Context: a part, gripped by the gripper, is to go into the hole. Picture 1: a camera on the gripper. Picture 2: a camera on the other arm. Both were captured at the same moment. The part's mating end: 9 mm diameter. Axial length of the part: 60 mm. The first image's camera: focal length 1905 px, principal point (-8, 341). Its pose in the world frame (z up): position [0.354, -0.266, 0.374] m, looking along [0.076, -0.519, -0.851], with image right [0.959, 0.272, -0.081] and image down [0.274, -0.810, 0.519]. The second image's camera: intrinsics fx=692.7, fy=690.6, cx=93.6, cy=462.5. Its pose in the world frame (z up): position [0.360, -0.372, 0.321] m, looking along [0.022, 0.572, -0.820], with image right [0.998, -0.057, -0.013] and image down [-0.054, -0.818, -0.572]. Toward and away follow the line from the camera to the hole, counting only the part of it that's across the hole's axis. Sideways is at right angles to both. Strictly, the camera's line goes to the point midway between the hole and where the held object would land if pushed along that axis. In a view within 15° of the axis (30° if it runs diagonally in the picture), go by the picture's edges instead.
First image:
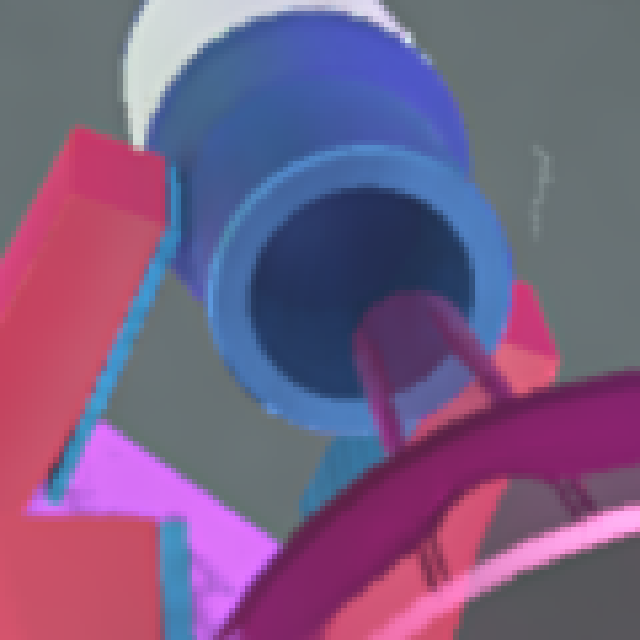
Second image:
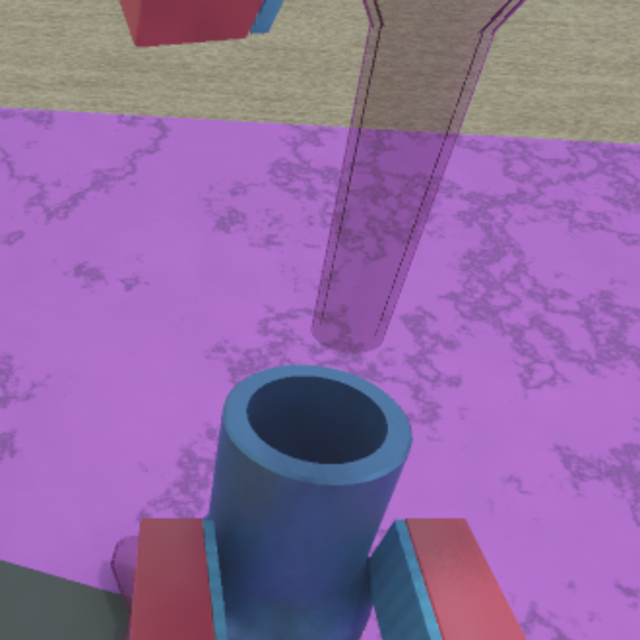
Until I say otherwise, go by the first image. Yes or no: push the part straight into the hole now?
Yes. It's lined up and straight, so push it straight in.
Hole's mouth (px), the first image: (361, 296)
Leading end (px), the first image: (411, 346)
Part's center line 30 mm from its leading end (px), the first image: (522, 568)
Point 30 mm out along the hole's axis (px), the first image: (447, 480)
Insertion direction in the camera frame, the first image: [0.03, -0.35, 0.94]
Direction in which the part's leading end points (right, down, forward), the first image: [0.03, -0.36, 0.93]
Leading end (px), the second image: (346, 333)
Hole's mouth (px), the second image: (316, 416)
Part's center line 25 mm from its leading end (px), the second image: (421, 64)
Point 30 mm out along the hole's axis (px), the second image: (387, 141)
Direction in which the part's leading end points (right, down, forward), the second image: [0.02, 0.72, 0.70]
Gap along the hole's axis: 10.6 mm
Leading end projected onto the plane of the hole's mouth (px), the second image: (325, 411)
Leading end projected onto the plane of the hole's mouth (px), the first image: (383, 291)
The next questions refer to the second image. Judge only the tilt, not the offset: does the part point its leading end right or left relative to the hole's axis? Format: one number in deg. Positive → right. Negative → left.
-0.2
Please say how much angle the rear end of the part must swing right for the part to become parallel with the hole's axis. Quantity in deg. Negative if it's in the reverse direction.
-0.2
